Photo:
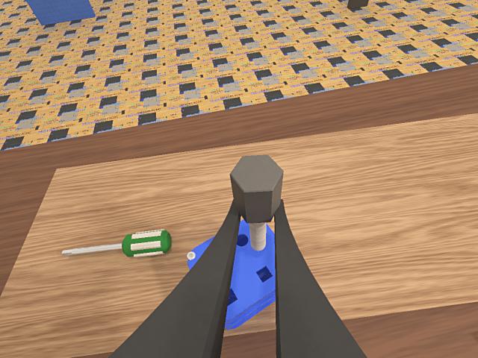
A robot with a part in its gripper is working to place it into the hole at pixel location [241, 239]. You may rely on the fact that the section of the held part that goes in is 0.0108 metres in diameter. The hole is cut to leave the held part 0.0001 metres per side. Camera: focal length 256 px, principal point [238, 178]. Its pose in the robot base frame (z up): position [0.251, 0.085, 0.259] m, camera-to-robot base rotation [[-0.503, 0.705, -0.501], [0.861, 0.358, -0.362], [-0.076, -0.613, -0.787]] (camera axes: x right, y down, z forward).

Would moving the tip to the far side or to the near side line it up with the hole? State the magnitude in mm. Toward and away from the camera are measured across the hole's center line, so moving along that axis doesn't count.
far side, 13.4 mm

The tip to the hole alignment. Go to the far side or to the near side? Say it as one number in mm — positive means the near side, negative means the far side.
-13.4

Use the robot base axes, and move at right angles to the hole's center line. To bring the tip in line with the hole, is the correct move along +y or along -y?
-y

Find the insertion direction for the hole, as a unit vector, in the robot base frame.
[0.00, 0.00, -1.00]

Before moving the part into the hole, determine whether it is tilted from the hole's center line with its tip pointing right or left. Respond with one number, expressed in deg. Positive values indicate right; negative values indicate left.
0

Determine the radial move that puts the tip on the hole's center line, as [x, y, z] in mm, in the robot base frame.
[-4.1, -17.7, 0.0]

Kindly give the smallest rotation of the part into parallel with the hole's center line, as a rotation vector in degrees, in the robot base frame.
[0, 0, 0]

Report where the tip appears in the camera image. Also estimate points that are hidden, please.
[258, 243]

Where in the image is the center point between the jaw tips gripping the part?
[258, 203]

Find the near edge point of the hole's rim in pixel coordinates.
[242, 246]

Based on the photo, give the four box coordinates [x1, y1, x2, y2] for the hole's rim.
[234, 233, 248, 246]

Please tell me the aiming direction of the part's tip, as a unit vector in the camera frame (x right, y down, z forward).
[0.07, 0.61, 0.79]

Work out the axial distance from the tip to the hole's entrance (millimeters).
20.2 mm

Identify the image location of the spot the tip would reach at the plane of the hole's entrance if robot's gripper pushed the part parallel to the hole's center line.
[258, 254]

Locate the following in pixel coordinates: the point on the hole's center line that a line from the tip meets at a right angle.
[239, 228]
